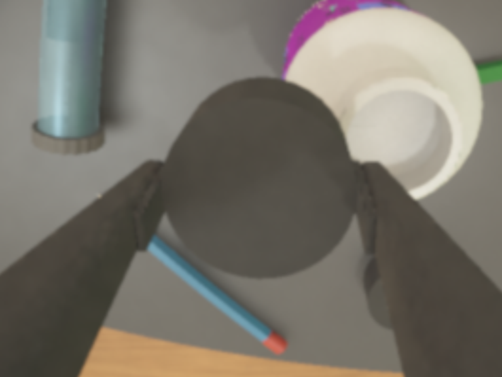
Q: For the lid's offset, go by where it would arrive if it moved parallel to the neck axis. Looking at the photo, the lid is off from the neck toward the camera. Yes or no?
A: Yes
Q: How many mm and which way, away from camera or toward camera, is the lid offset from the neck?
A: 7.2 mm toward the camera.
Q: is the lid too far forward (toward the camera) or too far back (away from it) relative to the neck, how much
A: too far forward, 7.2 mm
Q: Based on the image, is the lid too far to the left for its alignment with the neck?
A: Yes
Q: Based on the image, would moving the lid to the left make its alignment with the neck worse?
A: Yes
